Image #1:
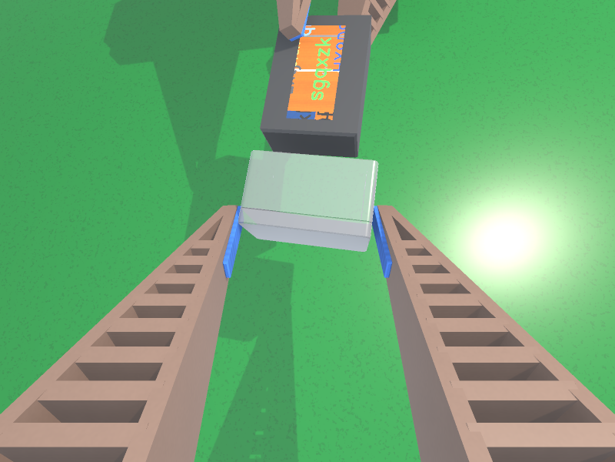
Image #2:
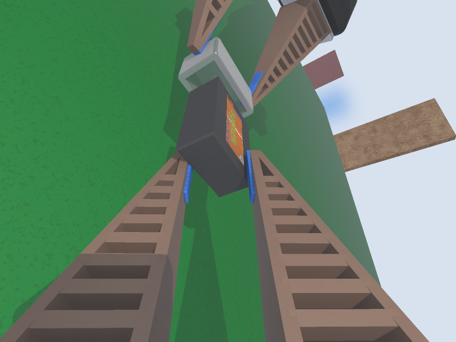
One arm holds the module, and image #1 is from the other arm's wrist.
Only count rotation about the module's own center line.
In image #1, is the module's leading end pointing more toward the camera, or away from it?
toward
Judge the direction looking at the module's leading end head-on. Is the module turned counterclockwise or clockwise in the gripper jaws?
clockwise
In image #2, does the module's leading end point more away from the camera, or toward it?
away
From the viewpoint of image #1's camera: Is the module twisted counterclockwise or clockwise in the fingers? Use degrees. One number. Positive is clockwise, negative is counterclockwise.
31
